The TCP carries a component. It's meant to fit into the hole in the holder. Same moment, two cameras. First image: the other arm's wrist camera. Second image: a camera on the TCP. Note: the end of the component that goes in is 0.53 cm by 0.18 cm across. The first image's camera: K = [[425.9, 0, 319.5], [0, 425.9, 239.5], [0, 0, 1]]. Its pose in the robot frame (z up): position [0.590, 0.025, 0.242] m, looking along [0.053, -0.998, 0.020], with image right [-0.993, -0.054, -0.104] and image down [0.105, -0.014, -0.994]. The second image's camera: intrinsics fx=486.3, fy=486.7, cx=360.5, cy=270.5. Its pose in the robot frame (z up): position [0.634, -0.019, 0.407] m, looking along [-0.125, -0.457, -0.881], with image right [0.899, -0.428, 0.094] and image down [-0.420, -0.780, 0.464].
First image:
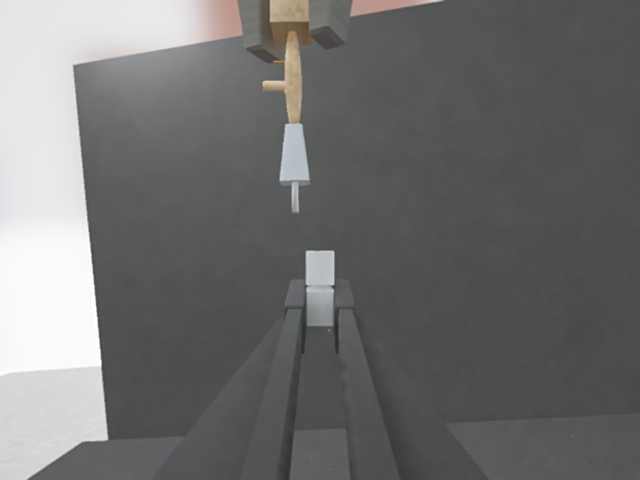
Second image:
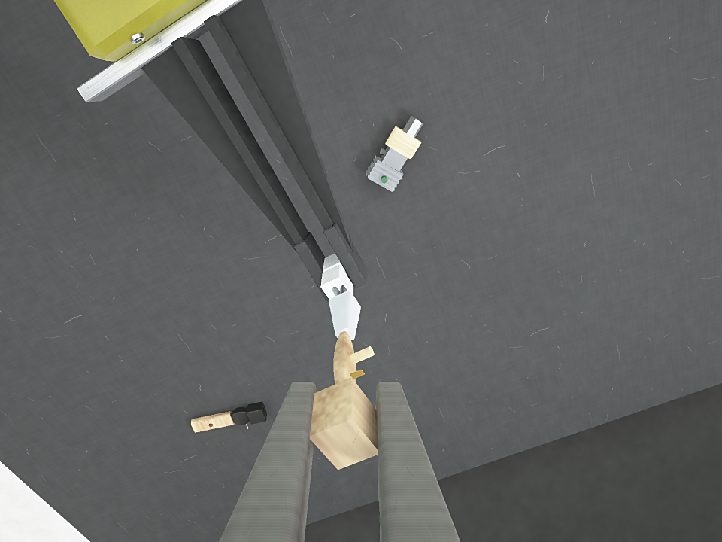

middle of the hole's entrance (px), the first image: (319, 251)
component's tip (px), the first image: (295, 212)
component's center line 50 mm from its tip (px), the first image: (292, 49)
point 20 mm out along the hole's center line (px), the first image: (319, 188)
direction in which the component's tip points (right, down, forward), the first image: [0.02, 1.00, -0.04]
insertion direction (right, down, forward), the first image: [0.00, 1.00, -0.02]
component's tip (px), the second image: (344, 290)
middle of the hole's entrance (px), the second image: (337, 293)
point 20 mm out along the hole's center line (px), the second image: (334, 323)
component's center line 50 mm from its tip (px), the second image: (344, 390)
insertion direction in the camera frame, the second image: [0.00, -0.51, 0.86]
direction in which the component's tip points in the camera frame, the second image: [-0.03, -0.51, 0.86]
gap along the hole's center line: 11.8 mm
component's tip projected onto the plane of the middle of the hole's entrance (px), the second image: (345, 273)
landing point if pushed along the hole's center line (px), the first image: (295, 251)
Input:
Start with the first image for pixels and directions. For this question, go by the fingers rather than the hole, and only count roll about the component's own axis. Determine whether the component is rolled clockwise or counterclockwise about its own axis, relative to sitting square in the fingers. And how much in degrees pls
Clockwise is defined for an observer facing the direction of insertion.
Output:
counterclockwise, 28.8 degrees
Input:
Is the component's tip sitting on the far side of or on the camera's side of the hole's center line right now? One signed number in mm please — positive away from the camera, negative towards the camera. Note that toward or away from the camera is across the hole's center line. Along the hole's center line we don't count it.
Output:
-5.8
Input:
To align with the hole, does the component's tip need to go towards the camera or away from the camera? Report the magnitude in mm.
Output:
away, 5.8 mm
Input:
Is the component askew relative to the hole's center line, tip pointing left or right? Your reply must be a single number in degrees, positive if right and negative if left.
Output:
1.1
